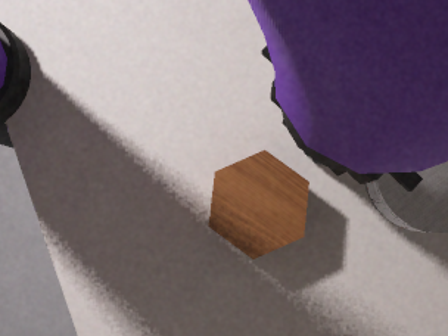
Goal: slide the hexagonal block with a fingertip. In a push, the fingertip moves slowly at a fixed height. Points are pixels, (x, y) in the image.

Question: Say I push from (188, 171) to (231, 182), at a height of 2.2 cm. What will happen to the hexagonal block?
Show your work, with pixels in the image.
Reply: In the image, it goes mostly right.
The center of mass is at (258, 204).
The push's line passes above the center of mass.
Pushing right, above the center of mass, turns it clockwise.
Answer: It slides, and turns clockwise by about 10° (seen from above).
